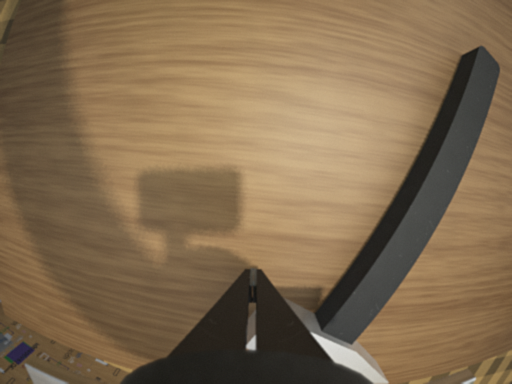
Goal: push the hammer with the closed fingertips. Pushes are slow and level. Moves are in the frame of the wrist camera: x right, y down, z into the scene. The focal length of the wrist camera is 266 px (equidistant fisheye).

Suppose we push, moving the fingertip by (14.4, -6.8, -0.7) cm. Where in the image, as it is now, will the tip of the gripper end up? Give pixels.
(460, 166)

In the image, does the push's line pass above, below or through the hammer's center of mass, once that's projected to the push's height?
Above it

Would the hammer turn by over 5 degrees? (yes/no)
yes

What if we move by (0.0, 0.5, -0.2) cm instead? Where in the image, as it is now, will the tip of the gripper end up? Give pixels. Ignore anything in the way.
(253, 284)

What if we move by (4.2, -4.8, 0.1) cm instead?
(323, 195)

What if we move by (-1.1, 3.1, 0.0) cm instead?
(236, 322)
